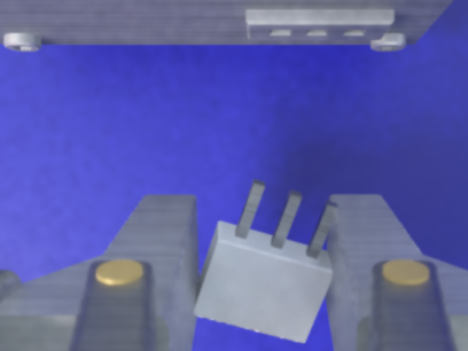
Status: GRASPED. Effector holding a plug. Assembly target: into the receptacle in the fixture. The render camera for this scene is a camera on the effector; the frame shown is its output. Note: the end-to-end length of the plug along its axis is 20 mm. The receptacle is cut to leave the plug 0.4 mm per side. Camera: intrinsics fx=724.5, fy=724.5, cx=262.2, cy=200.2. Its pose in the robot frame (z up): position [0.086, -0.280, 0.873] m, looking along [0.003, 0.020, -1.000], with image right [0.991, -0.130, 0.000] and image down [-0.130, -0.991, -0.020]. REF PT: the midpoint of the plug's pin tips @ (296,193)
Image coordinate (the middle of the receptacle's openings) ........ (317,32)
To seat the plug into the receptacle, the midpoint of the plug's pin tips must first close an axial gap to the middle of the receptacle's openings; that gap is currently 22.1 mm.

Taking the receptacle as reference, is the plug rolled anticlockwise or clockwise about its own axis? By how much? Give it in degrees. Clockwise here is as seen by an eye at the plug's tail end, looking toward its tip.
6.5° clockwise

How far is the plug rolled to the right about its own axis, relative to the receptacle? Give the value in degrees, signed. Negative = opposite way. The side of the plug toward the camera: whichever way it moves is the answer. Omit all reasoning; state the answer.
6.5

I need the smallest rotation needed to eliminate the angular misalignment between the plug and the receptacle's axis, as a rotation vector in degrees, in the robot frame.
[-23, 3, 19]

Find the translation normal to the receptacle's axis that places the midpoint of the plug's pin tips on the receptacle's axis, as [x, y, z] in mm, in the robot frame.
[3.1, -0.4, -3.6]

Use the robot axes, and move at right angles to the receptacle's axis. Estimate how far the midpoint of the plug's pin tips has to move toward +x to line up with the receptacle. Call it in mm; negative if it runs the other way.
3.1

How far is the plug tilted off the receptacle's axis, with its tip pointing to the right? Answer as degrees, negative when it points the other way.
19.9

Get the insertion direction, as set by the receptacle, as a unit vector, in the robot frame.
[0.13, 0.99, 0.00]

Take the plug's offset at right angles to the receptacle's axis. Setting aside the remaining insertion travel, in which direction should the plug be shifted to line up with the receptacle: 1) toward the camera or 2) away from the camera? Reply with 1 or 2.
2

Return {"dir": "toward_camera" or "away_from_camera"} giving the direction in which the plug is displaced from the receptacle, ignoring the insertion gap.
{"dir": "toward_camera"}

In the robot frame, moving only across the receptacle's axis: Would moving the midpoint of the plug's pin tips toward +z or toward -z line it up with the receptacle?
-z

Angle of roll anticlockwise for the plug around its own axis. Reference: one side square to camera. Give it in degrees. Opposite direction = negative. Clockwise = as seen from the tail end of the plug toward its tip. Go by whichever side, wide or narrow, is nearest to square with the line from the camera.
-12.7

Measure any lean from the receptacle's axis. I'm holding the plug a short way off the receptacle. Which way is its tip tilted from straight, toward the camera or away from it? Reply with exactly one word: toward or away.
toward

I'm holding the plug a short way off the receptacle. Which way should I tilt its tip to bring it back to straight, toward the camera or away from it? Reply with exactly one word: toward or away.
away
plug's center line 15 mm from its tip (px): (259,287)
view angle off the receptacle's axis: 75.8°
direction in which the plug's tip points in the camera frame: [0.32, -0.87, -0.38]
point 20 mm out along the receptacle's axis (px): (317,179)
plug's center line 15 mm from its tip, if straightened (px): (296,308)
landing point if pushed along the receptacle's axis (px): (295,25)
